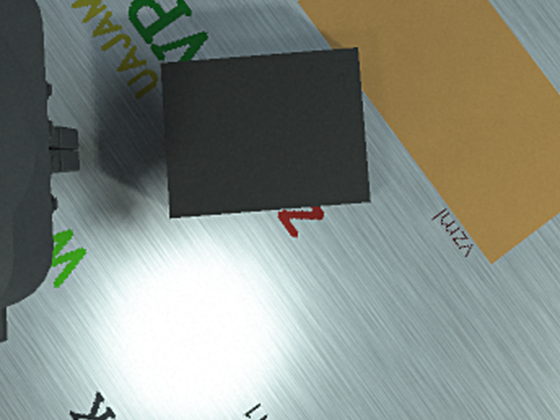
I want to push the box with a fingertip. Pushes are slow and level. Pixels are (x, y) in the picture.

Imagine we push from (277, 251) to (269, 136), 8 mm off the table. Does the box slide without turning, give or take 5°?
Yes
